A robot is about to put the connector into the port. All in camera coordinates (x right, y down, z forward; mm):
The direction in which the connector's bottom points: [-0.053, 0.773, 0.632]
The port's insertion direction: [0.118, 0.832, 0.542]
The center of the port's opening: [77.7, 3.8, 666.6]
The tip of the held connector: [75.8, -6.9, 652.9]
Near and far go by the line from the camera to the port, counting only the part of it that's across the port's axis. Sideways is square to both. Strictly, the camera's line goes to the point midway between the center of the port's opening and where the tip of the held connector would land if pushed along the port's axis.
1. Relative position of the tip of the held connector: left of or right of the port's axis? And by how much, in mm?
Right, 0.4 mm

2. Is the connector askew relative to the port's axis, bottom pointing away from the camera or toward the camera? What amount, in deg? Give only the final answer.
Away, 6 degrees

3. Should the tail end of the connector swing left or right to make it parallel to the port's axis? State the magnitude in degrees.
Left, 10 degrees

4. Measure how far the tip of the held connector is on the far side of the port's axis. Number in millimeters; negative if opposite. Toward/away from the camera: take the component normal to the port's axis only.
-5.7
